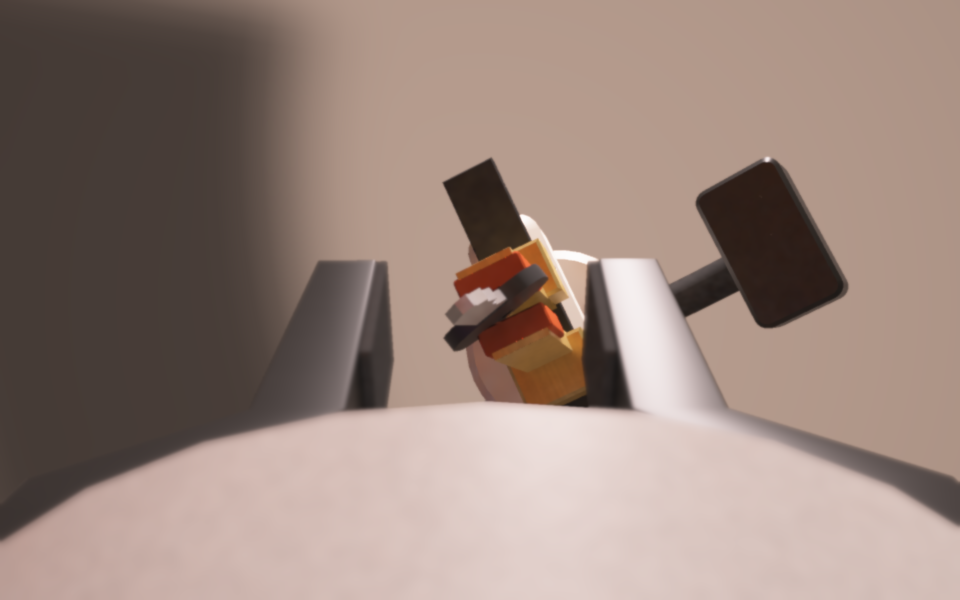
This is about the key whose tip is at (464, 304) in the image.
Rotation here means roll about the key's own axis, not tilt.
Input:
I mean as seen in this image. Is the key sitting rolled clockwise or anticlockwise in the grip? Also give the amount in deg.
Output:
Anticlockwise, 14°

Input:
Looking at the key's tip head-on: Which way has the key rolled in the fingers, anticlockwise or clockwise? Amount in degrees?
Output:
Anticlockwise, 14°

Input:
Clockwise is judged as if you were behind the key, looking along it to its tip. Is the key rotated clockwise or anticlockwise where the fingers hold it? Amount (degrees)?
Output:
Clockwise, 14°

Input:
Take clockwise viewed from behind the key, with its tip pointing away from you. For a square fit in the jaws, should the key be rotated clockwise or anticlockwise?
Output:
Anticlockwise

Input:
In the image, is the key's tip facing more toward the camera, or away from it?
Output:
Toward
